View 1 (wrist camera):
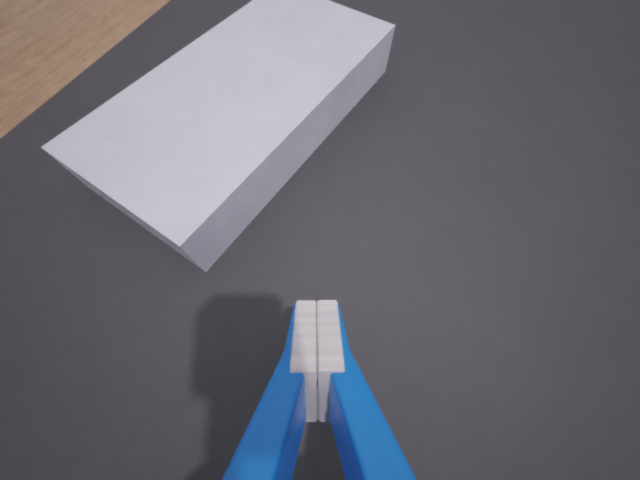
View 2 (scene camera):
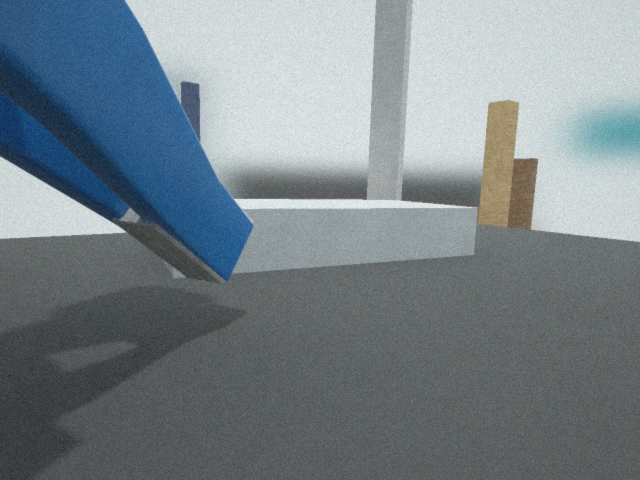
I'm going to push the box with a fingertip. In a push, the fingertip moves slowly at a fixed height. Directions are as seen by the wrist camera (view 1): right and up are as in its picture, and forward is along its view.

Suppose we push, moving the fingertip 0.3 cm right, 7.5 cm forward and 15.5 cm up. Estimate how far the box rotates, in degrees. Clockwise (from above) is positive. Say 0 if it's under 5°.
-15

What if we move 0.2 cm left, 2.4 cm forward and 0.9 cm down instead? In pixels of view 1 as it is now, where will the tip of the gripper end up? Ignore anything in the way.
(313, 328)

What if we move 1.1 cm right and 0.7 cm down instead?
(340, 340)
